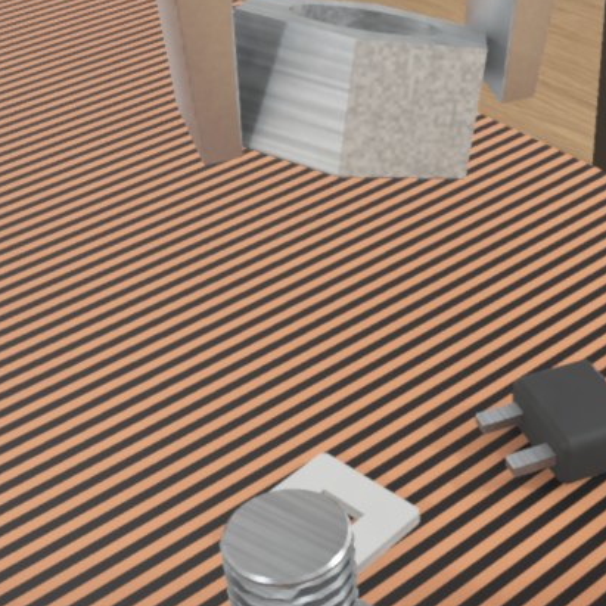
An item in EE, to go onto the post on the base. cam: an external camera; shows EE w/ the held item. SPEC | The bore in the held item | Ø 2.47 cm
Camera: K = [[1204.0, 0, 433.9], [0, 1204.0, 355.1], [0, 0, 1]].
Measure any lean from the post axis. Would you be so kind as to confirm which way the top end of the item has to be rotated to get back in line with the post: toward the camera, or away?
Toward
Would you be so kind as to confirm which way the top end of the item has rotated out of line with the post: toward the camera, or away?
Away
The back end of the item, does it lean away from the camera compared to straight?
Yes
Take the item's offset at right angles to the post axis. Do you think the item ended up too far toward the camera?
No
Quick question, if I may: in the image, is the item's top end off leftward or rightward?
It is off 11° rightward.
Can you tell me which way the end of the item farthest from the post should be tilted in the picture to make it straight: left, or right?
Left
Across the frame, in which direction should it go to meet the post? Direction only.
left
